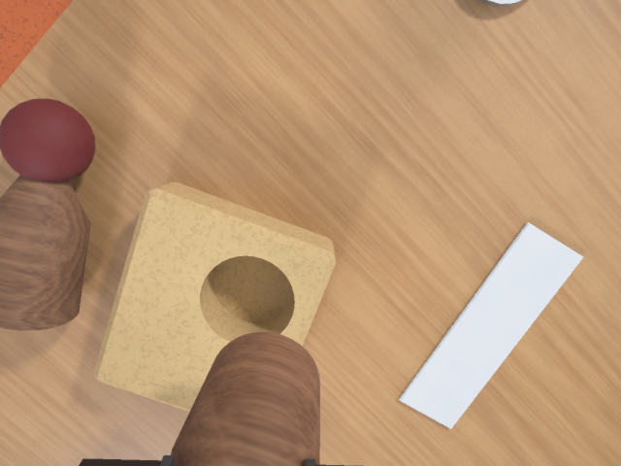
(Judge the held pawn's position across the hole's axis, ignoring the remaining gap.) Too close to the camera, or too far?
Too far.
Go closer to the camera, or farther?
Closer.
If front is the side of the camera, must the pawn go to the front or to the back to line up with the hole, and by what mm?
To the front, 6.9 mm.
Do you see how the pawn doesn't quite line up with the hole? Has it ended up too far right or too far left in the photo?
It's ended up too far right.
